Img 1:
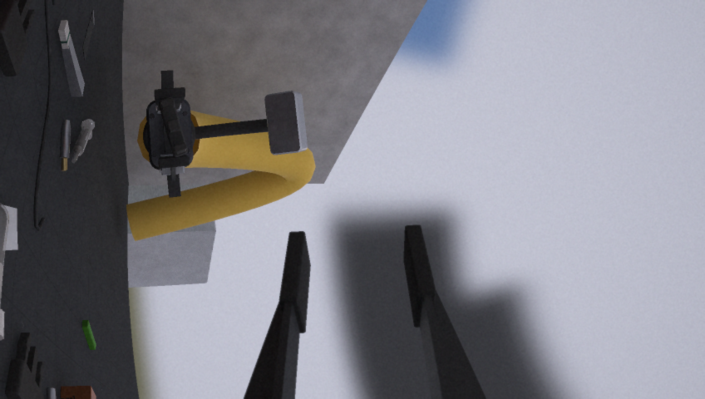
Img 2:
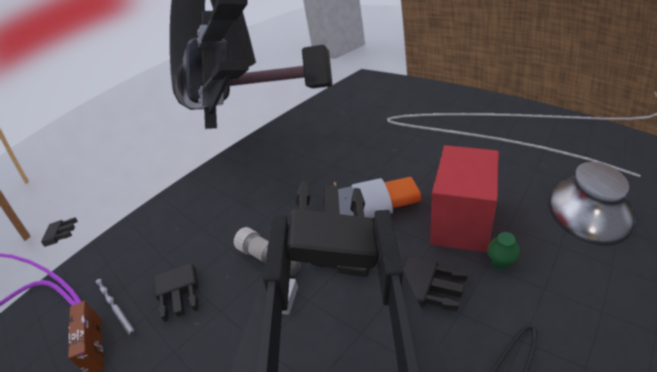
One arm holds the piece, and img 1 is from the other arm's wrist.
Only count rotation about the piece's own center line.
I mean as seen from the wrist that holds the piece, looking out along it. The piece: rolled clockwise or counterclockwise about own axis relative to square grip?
clockwise
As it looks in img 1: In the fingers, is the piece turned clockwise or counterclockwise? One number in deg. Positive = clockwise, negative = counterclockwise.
-12.9
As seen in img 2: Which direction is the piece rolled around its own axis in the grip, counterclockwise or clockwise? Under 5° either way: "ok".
clockwise
